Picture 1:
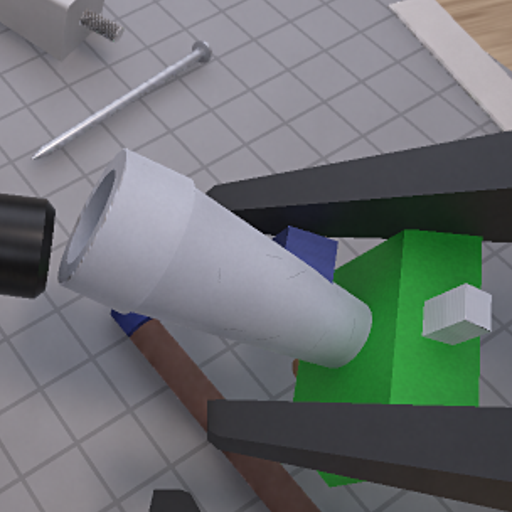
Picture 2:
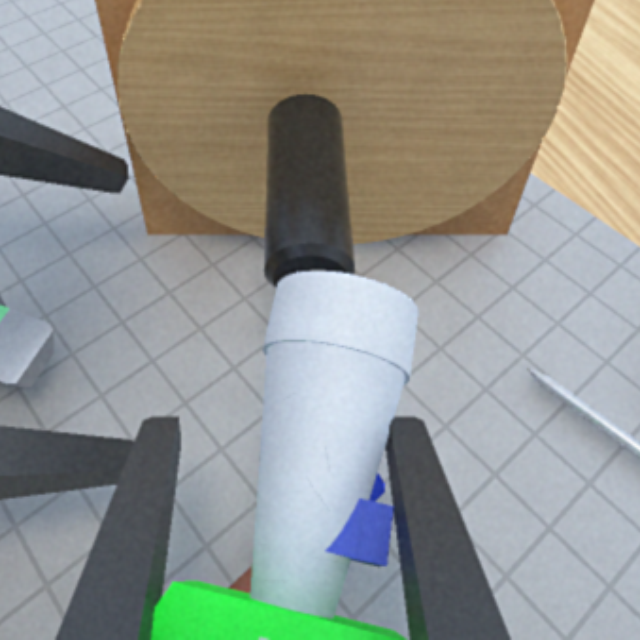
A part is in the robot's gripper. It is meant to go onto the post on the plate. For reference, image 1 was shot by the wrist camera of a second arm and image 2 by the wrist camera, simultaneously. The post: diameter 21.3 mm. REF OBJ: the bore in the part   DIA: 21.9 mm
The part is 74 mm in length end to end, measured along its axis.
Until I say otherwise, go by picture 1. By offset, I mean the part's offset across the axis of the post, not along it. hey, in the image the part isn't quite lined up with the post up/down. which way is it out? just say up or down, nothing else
up
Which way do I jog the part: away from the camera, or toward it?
toward
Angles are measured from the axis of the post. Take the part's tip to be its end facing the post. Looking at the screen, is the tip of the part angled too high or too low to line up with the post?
Too high
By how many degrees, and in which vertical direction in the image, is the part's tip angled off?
17.9° up
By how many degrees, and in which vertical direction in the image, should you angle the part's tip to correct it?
17.9° down
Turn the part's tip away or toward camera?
away
